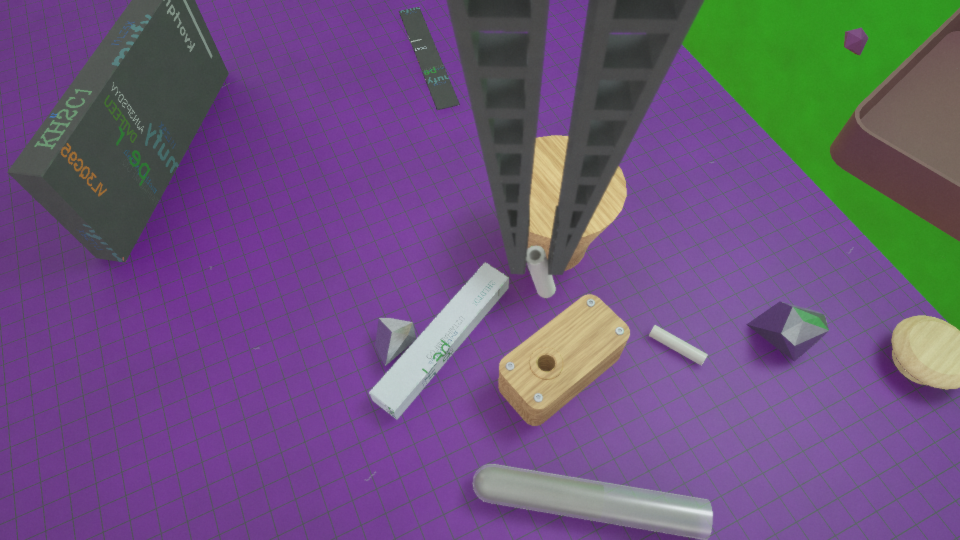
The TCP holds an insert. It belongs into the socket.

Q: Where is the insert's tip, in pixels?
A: (546, 289)
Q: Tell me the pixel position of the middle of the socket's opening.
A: (546, 362)
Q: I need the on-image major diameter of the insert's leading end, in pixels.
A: 18 px
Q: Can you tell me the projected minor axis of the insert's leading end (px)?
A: 17 px
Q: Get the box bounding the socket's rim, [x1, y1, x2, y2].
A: [537, 354, 555, 370]
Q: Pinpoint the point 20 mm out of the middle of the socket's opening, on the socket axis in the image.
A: (549, 345)
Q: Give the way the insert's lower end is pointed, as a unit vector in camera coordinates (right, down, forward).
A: [0.22, 0.39, 0.89]
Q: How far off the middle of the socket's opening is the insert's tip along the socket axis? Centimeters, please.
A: 7.9 cm
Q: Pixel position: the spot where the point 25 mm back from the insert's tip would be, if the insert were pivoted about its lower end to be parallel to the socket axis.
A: (552, 251)
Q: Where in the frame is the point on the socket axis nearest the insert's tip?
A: (563, 279)
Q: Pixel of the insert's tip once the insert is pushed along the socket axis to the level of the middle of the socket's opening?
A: (532, 370)
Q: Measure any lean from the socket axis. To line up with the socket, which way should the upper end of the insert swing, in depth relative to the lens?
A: Away from the lens
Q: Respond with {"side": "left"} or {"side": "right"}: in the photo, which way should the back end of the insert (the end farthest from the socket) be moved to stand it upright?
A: {"side": "right"}
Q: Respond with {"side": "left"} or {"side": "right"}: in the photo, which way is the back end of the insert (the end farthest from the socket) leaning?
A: {"side": "left"}
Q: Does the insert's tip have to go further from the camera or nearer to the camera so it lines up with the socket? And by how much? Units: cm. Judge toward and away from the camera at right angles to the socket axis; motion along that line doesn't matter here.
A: Further, 0.5 cm
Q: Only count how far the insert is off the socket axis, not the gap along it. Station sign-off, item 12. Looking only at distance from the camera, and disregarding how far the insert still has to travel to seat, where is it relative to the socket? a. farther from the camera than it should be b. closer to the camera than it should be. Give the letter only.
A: b
